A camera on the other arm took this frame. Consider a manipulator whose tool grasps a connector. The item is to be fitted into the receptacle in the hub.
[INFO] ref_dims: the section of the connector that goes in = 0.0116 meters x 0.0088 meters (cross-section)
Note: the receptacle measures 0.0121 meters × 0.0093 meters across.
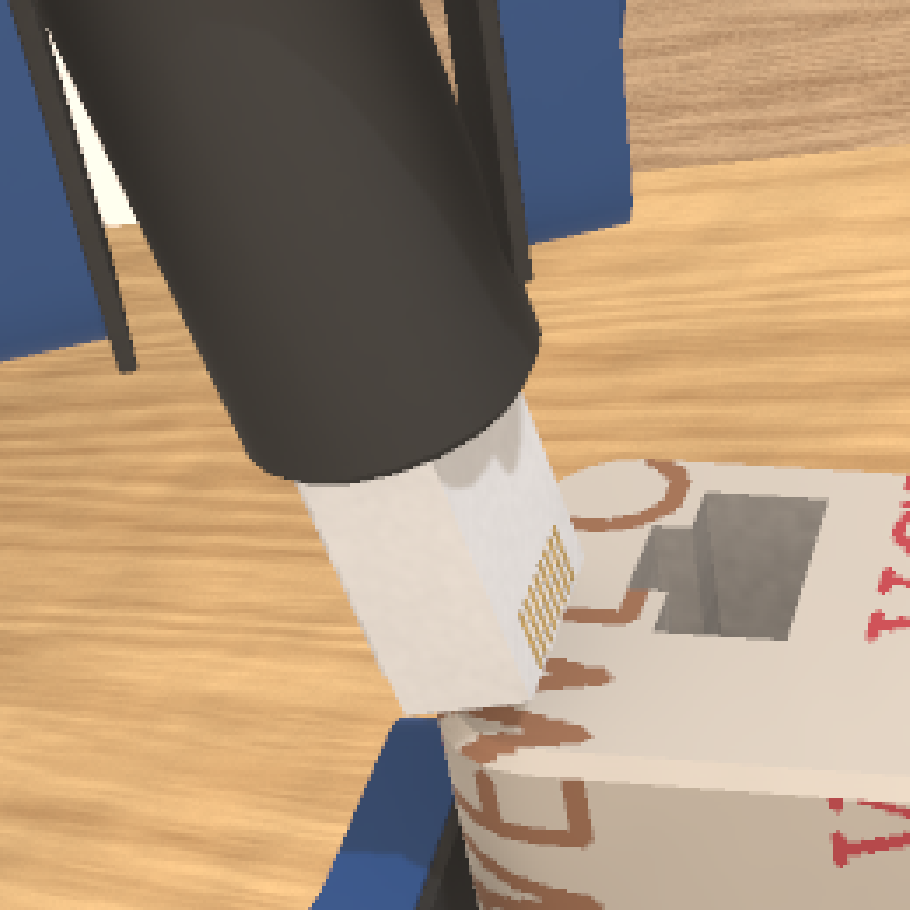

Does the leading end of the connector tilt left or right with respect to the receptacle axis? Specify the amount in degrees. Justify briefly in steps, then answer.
Leading end at x=499, y=637
30 mm back along its center line: x=282, y=114
If it were straight, that would be at x=399, y=112
The difference has a component of 120.8 px left
At about 23.58 px/mm, that's 120.8 / 23.58 = 5.1 mm
Its back end leans asin(5.1 / 30) = 10° that way, so its leading end points right
So: right, 10°
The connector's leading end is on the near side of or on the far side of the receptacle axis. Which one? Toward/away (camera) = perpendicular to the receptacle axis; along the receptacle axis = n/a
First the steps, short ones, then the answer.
Leading end at x=499, y=637, receptacle at x=744, y=563
Gap along the axis ≈ 1.2 mm
Pushed straight in, it lands at x=503, y=654
Its miss has a component of 53.2 px to the near side
Scale that way ≈ 12.01 px/mm
Offset = 53.2 / 12.01 = 4.4 mm
So: near side
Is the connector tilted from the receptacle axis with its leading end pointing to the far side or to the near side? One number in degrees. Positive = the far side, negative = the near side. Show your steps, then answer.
If it were straight, the connector would be seen about 51° from end-on
It's seen about 56° from end-on
Its back end leans 56 - 51 = 5° to the far side, so its leading end points to the near side
So: -5
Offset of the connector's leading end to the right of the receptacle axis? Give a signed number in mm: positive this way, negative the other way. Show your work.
Leading end at x=499, y=637, receptacle at x=744, y=563
Gap along the axis ≈ 1.2 mm
Pushed straight in, it lands at x=503, y=654
Its miss has a component of 251.4 px left
Scale that way ≈ 19.3 px/mm
Offset = 251.4 / 19.3 = 13.0 mm
So: -13.0
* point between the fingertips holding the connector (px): x=313, y=268
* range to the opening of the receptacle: 12.6 cm
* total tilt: 11°
